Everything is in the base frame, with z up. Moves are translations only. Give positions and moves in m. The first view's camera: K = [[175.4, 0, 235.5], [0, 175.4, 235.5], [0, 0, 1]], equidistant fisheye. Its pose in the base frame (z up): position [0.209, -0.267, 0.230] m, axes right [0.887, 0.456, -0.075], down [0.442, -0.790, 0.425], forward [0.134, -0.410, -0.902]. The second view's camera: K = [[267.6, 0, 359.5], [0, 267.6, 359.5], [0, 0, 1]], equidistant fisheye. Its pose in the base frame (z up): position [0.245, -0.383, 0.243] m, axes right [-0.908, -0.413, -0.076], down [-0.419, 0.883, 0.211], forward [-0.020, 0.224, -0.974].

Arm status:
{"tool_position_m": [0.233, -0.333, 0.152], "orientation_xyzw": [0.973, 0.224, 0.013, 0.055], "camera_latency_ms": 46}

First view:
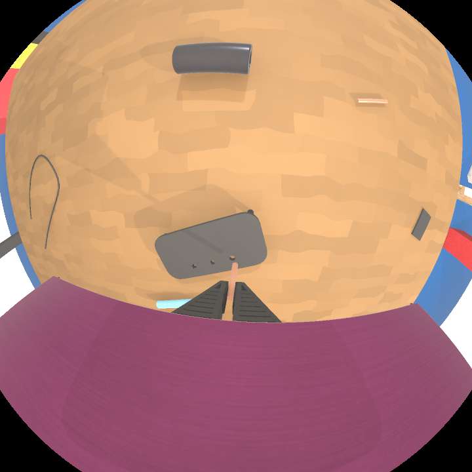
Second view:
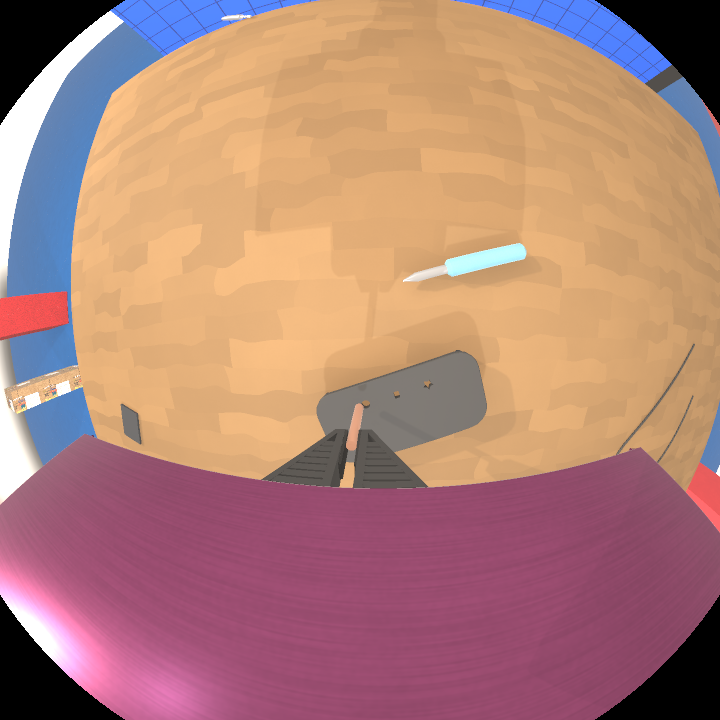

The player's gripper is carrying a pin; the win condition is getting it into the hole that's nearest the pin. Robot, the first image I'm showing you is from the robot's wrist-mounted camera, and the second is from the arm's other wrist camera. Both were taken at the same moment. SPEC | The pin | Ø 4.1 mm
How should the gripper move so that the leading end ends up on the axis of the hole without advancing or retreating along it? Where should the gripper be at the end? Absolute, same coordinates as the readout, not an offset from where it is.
[0.230, -0.333, 0.152]
